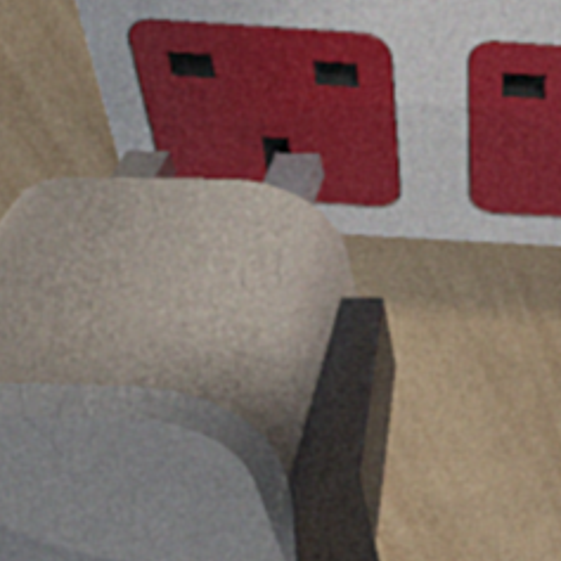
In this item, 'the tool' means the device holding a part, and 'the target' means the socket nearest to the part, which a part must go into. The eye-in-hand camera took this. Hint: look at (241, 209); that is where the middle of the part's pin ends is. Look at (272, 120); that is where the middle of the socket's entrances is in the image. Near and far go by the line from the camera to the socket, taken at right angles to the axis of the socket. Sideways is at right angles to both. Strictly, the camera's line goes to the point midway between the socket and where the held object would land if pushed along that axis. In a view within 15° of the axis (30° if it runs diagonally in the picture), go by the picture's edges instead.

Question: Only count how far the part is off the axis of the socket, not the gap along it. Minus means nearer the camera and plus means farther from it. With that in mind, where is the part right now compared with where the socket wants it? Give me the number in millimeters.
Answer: +7.3 mm

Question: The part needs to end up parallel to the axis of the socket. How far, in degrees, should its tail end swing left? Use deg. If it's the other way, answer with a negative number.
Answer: -1

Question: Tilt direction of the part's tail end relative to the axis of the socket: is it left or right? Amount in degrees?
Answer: Left, 1°

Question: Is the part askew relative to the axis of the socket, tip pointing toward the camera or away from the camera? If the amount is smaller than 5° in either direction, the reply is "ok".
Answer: ok

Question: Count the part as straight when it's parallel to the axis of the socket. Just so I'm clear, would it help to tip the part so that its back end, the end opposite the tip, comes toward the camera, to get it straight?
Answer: Yes
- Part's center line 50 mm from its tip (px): (110, 494)
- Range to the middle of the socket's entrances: 17.0 cm
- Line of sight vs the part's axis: 46°
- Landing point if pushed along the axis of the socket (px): (265, 155)
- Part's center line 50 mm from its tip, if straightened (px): (120, 488)
